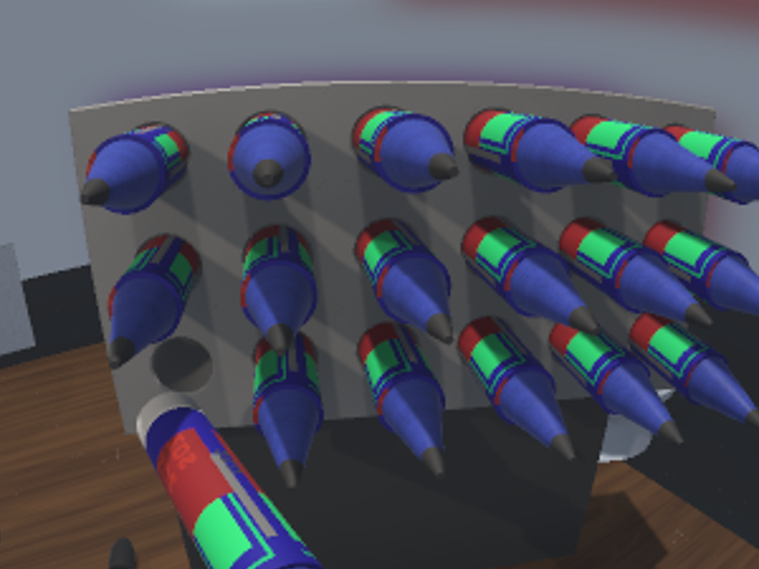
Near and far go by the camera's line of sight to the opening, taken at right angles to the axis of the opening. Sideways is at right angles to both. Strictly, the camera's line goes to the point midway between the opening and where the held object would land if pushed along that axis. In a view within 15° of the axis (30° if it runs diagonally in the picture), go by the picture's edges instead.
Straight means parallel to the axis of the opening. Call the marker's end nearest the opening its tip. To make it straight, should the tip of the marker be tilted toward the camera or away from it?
The tip should be tilted 9.9° toward the camera.

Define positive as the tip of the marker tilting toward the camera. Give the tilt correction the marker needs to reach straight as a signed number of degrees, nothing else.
9.9

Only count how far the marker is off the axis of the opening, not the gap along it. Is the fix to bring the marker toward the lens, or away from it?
Toward the lens, 2 mm.

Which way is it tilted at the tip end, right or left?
left
